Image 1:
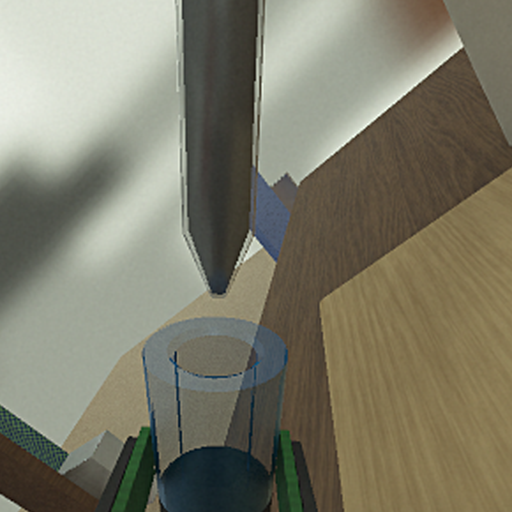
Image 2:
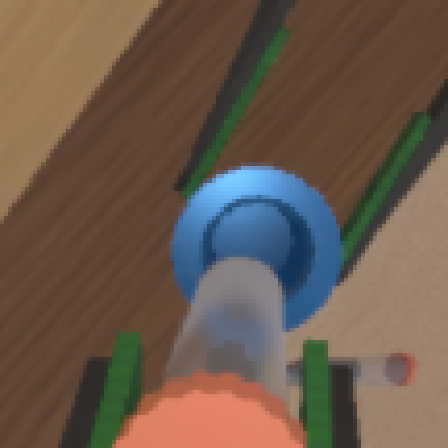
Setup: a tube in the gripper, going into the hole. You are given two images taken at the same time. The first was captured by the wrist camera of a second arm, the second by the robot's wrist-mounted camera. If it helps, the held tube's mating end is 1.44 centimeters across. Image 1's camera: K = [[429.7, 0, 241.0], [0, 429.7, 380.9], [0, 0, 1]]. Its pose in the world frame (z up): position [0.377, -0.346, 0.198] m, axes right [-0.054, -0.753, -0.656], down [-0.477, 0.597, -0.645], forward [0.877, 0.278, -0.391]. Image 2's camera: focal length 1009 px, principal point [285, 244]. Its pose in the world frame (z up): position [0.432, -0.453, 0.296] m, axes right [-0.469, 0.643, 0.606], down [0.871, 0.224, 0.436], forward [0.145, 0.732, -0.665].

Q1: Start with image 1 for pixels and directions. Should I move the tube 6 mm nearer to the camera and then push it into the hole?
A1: No. Tilt the tube's rear end 5.7 degrees nearer to the camera, pivoting on its tip. Then make that move, and guide it straight in.
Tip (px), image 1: [218, 295]
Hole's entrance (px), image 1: [215, 349]
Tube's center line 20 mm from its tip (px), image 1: [219, 194]
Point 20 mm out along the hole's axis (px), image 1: [215, 258]
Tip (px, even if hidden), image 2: [241, 285]
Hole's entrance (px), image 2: [257, 252]
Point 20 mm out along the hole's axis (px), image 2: [262, 262]
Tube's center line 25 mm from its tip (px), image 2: [236, 317]
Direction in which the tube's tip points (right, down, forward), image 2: [-0.01, -0.16, 0.99]
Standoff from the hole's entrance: 10 mm
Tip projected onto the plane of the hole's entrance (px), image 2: [240, 279]
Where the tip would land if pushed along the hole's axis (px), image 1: [218, 336]
